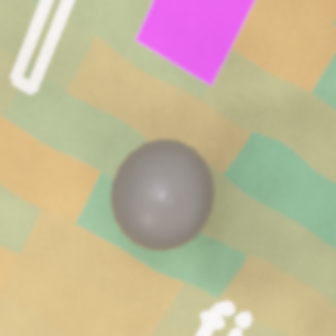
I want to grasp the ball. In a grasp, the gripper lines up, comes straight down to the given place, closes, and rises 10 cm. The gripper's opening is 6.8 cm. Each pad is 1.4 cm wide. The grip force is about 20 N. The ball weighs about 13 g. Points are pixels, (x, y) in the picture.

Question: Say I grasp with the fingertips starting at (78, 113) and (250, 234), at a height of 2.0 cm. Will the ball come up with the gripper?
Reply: Yes
